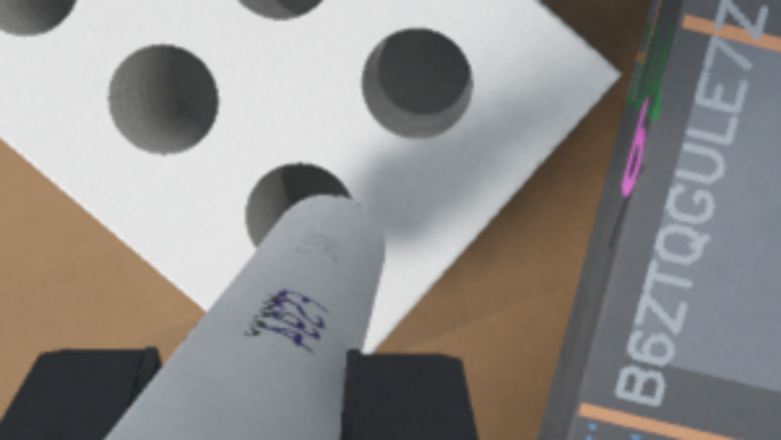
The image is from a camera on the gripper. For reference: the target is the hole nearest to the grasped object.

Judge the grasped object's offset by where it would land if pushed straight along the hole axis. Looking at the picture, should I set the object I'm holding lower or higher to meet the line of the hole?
higher
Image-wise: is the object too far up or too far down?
Too far down
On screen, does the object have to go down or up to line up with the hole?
Up
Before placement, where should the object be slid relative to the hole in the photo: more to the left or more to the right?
It should be slid more to the left.
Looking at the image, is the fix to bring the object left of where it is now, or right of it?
The fix is to bring it left.
